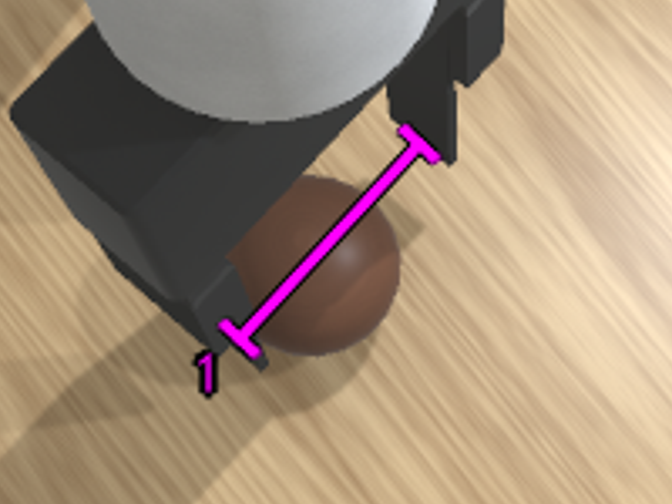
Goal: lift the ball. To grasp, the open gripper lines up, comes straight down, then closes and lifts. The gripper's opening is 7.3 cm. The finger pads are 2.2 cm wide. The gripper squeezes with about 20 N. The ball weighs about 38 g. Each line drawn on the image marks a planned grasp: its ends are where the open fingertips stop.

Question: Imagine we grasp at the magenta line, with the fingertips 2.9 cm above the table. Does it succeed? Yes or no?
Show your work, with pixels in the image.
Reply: Open fingertips: [239, 338] and [419, 143]
Way in: clear.
The fingers overlap it by 2.0 cm from their tips.
Width at the pads: 4.7 cm
Once gripped, the pads press on it about 10° from head-on.
Weight: about 38 g
Center of mass: [310, 266], 0.1 cm horizontally from the middle of where it's gripped
The pads can hold that.
Answer: Yes
